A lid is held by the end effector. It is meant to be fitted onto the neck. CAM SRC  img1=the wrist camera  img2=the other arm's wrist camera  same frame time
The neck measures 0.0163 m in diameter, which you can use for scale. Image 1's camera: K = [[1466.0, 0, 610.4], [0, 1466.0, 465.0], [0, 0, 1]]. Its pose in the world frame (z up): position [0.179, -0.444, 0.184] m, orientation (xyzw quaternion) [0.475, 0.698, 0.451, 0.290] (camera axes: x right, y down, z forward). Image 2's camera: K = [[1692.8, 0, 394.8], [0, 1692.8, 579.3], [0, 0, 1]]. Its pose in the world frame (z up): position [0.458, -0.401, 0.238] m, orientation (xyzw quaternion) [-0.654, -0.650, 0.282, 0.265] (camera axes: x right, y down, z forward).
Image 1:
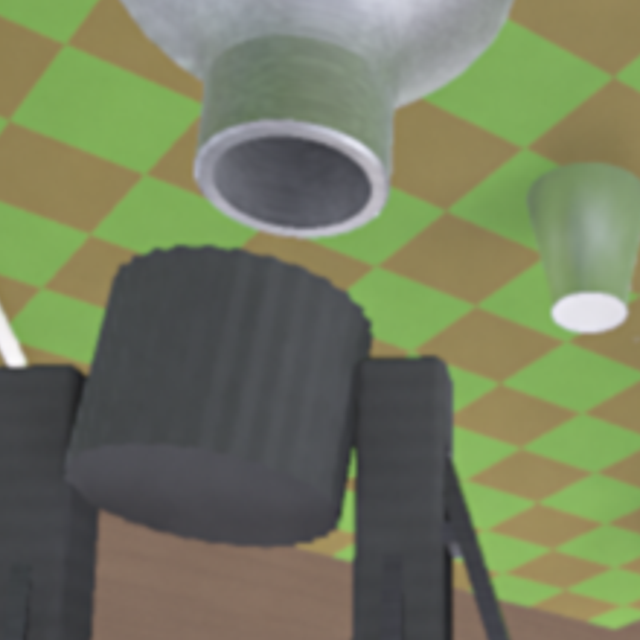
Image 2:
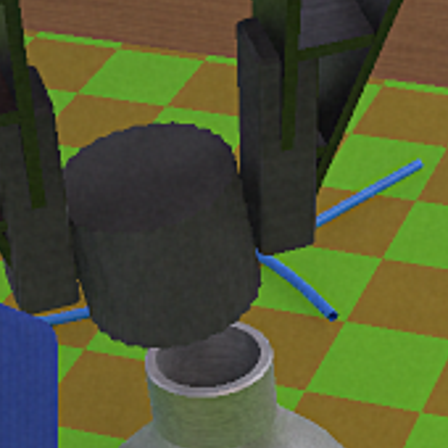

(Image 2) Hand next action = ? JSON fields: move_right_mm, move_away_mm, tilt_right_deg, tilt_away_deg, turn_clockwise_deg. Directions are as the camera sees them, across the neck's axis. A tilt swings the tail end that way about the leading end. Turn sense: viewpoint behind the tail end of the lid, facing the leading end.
{"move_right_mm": 3.0, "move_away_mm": 2.2, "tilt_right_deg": 6, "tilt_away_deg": 3, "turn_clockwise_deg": 0}
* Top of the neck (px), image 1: (293, 184)
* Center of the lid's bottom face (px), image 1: (245, 313)
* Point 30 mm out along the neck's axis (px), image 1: (265, 507)
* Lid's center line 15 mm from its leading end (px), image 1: (209, 479)
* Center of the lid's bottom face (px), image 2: (175, 290)
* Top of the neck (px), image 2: (208, 355)
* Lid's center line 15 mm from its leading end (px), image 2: (147, 188)
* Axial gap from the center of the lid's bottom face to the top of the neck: 11.8 mm
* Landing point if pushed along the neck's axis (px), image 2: (185, 368)
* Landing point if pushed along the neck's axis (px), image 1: (256, 196)
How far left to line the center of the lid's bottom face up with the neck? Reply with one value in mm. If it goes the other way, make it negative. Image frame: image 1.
-2.9
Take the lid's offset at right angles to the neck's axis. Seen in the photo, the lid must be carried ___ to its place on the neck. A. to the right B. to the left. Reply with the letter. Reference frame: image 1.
A
